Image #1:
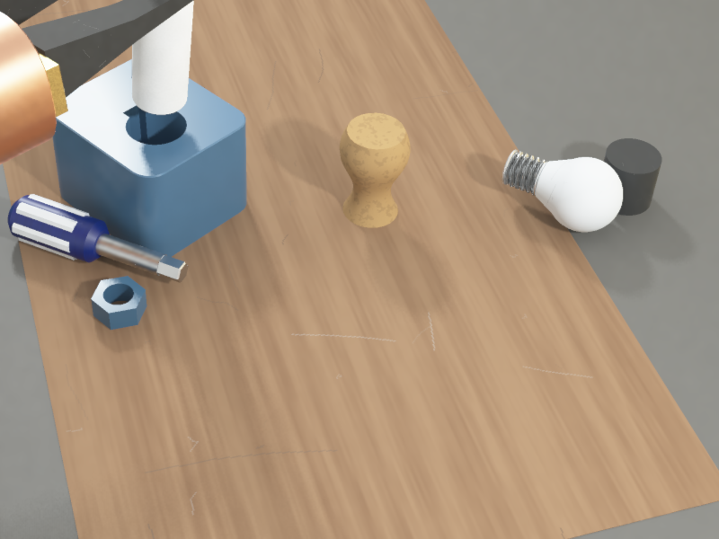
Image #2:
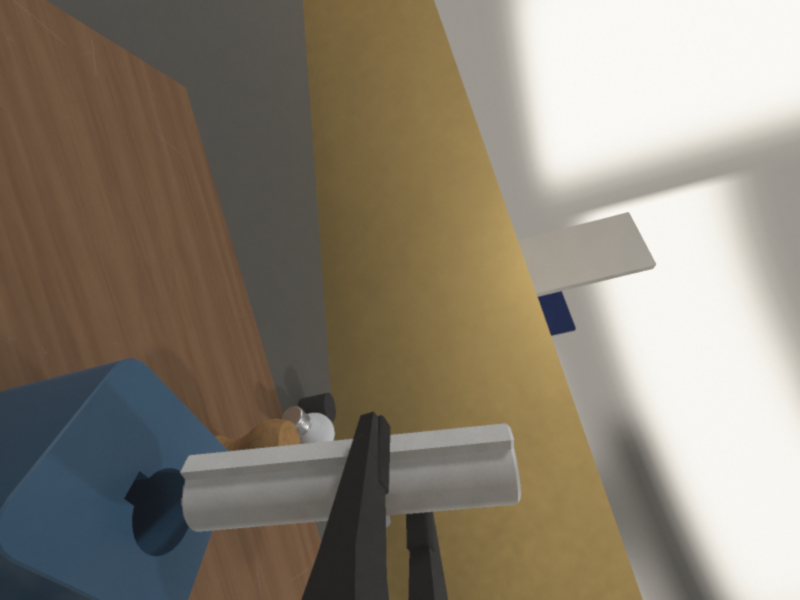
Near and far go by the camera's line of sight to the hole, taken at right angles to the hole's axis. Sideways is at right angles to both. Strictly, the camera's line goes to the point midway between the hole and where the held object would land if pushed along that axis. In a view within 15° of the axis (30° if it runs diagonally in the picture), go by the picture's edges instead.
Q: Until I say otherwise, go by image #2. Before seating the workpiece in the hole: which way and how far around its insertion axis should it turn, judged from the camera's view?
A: counterclockwise 3°

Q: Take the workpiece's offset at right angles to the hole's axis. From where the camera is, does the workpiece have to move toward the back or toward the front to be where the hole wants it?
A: front

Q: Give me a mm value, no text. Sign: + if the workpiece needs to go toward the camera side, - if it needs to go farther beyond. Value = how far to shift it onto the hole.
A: 1

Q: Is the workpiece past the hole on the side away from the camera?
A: Yes

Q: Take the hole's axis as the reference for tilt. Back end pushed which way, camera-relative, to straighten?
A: Toward the camera.

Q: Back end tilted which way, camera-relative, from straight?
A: Away from the camera.

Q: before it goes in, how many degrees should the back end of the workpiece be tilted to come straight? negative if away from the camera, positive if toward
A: +7°

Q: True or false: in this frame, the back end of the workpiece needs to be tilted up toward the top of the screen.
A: True

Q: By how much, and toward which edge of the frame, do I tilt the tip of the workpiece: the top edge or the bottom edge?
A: 4° toward the bottom edge

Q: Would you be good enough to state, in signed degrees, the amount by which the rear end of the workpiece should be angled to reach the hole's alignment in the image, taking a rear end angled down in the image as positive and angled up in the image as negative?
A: -4°

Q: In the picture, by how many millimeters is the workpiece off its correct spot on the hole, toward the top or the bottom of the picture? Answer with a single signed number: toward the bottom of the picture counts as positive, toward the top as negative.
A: -3 mm

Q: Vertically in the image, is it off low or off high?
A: High

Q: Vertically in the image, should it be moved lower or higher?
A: Lower
